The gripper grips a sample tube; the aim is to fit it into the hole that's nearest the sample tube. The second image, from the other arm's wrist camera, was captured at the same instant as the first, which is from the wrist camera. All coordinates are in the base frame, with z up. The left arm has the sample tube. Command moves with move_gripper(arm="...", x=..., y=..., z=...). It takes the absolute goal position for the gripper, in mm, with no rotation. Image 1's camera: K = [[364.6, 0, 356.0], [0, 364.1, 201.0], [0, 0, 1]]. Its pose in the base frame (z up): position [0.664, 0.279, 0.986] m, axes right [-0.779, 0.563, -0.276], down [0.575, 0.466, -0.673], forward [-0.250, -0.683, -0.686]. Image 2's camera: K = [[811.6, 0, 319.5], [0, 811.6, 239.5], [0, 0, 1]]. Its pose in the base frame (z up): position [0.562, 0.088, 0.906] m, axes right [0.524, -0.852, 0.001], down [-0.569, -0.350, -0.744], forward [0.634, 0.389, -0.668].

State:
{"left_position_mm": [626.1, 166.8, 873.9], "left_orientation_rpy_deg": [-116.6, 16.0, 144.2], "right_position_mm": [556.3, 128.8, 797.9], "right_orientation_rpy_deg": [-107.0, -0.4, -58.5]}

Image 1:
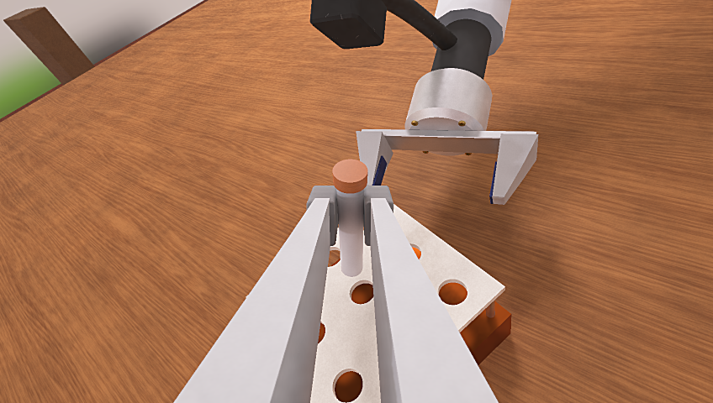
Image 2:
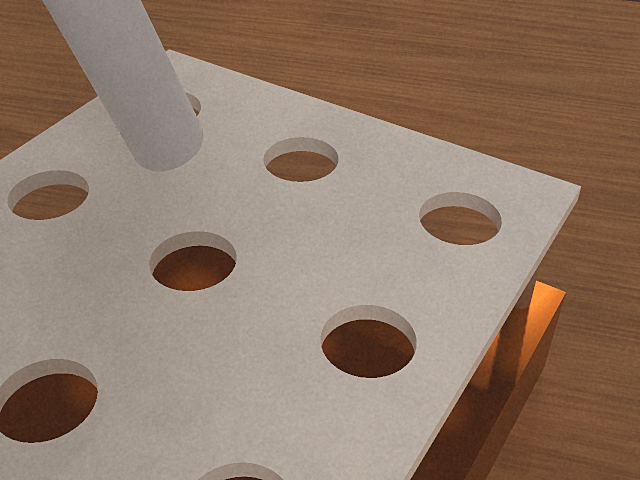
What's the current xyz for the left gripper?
[626.1, 166.8, 873.9]
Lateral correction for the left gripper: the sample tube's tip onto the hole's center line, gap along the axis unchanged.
move_gripper(arm="left", x=626.8, y=166.2, z=873.9)
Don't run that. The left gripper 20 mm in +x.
move_gripper(arm="left", x=646.1, y=166.8, z=873.9)
